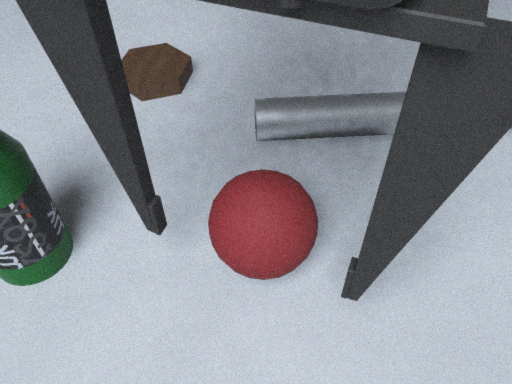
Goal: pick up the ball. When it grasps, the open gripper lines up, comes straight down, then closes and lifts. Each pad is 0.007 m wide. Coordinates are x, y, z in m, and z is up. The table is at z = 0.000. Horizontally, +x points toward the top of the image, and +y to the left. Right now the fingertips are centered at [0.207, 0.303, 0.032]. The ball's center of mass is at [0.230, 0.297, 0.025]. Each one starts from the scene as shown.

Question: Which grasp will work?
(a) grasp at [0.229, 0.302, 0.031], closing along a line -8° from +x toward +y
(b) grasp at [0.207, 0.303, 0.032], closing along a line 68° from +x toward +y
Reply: (a)

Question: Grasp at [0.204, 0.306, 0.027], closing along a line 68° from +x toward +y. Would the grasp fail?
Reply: Yes.

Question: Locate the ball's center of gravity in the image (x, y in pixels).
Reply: [263, 223]
